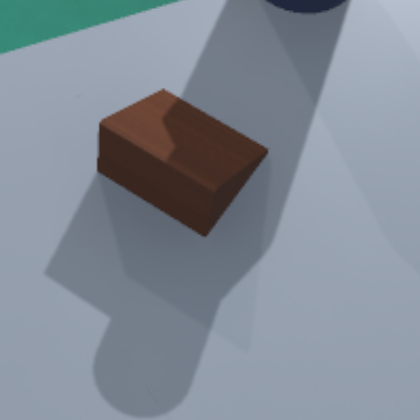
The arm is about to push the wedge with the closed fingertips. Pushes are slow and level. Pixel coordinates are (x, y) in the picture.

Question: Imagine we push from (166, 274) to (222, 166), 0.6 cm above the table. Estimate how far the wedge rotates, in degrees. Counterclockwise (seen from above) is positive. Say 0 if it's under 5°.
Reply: 53
